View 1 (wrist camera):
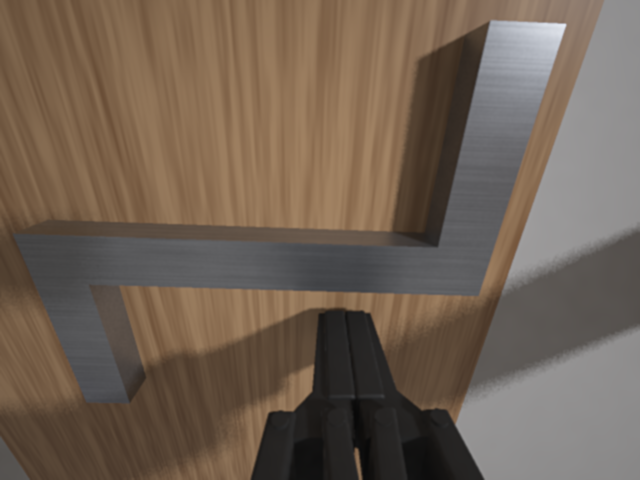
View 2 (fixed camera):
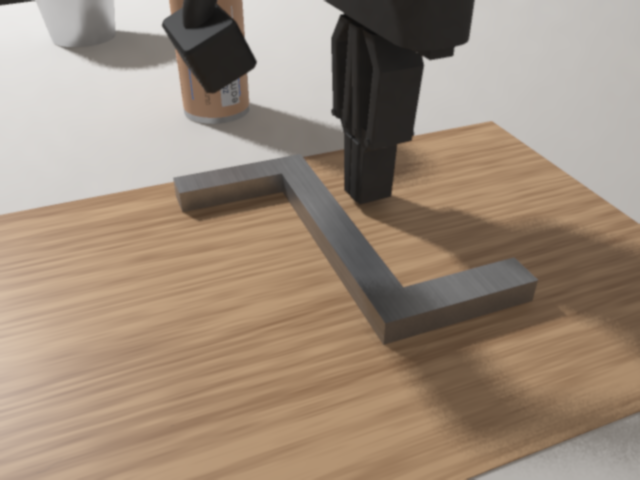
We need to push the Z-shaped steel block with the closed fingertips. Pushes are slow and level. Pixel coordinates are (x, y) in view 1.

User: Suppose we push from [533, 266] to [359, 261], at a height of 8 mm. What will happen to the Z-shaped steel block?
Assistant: It slides along with almost no turn.
